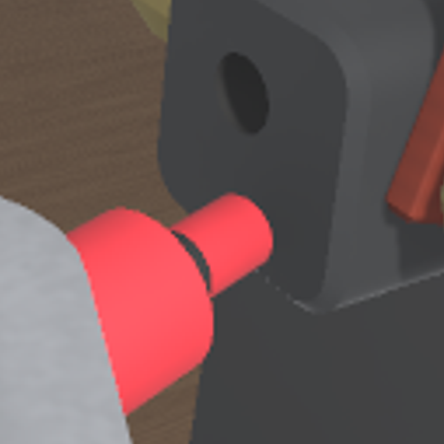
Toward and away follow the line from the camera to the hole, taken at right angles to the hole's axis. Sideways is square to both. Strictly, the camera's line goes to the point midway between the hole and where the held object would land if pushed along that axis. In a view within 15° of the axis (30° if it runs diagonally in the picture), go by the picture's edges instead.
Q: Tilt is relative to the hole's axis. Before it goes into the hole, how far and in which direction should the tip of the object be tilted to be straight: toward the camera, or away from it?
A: 10° toward the camera
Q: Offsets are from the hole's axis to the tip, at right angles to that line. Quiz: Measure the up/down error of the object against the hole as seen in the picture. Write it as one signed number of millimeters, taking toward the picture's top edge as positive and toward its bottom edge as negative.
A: -7 mm
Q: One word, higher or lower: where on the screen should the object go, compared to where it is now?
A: higher
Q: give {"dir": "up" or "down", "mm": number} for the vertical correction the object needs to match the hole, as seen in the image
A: {"dir": "up", "mm": 7}
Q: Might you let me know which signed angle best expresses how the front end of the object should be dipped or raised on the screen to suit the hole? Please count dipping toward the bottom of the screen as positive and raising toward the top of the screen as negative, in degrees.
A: +10°
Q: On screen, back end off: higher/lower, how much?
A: Lower, 10°
